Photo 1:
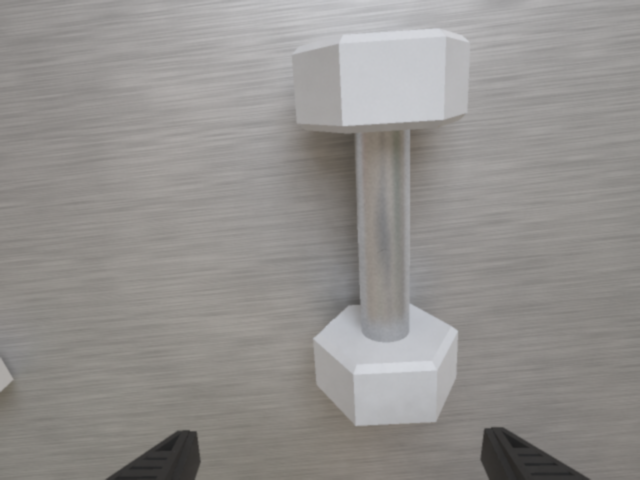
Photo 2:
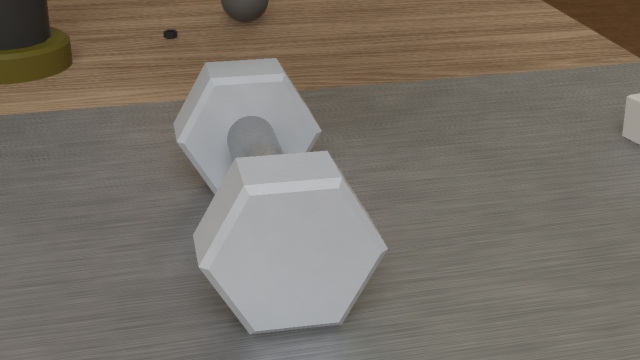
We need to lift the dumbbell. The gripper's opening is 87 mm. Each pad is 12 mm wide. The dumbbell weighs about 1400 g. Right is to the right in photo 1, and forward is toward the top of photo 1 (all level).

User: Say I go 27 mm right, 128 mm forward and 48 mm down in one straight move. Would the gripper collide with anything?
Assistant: No.
